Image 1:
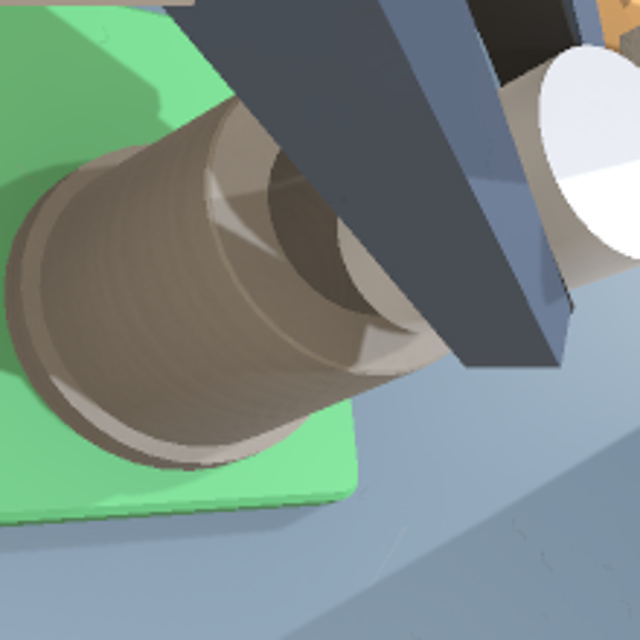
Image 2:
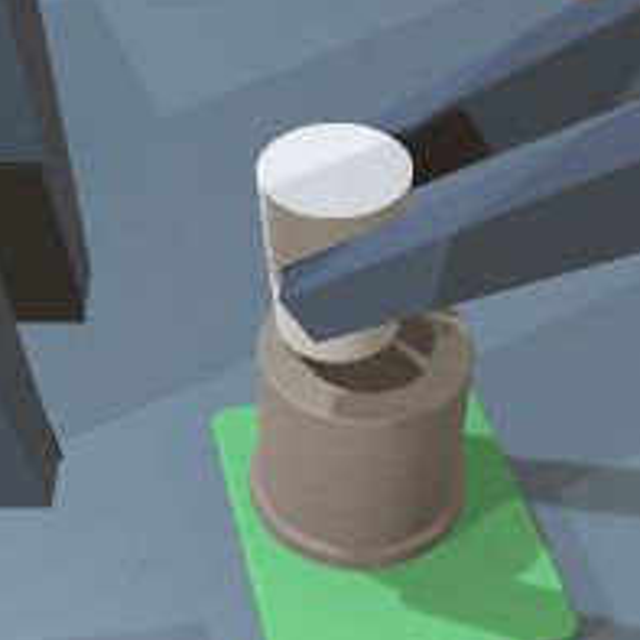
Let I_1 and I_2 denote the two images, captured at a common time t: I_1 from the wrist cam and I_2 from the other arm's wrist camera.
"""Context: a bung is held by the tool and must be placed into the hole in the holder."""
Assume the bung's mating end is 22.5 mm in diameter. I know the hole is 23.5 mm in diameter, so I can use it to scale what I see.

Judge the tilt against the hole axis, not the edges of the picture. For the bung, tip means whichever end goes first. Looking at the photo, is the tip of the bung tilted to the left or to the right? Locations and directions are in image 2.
To the right.

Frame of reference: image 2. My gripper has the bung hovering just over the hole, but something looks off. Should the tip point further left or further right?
Further left.

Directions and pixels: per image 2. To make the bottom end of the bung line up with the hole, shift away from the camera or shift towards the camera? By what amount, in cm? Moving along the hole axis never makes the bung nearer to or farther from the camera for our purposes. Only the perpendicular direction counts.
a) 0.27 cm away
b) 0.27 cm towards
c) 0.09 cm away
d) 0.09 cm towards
b

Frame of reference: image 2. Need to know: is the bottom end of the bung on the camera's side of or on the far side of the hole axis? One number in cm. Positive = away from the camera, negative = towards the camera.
0.27

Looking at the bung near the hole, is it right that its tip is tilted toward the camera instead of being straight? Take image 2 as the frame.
No

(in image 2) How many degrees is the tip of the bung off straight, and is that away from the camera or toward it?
2°, away from the camera
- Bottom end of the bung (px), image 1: [414, 246]
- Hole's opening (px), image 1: [363, 215]
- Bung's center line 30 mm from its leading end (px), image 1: [611, 156]
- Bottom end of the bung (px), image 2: [338, 318]
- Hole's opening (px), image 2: [367, 343]
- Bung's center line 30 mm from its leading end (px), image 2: [335, 176]
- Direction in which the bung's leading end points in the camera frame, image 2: [-0.01, 0.71, 0.71]
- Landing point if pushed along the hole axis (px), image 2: [337, 330]
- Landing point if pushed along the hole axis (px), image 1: [398, 253]
